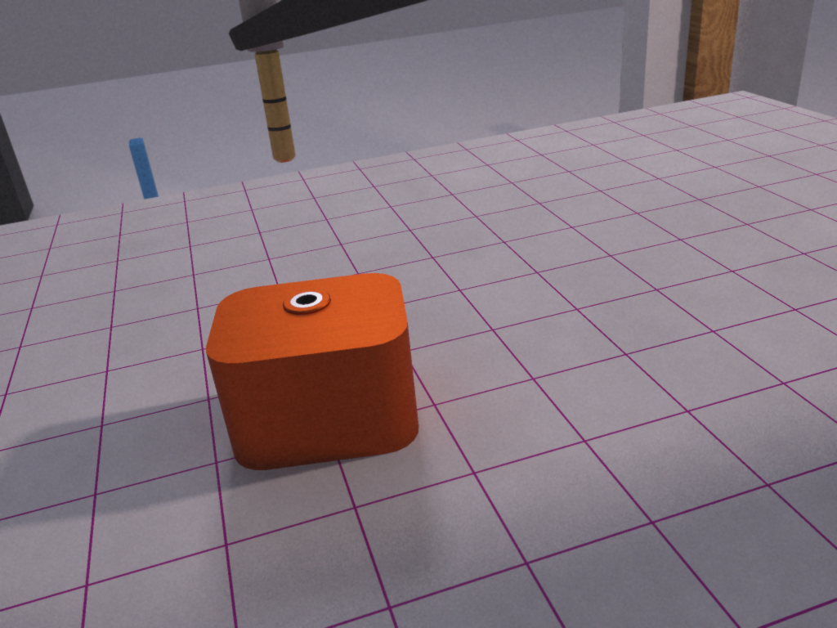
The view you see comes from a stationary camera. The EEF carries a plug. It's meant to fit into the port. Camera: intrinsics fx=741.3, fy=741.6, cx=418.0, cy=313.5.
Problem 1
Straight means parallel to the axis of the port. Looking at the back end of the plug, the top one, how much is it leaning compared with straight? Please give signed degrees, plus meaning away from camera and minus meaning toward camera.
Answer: +2°
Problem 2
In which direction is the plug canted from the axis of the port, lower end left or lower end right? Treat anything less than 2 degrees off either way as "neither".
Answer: neither
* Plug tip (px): [284, 160]
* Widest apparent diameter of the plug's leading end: 16 px
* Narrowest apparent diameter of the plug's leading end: 4 px
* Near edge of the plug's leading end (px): [285, 162]
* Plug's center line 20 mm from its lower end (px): [272, 87]
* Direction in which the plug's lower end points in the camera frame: [0.08, 0.88, 0.46]
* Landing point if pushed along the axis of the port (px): [310, 299]
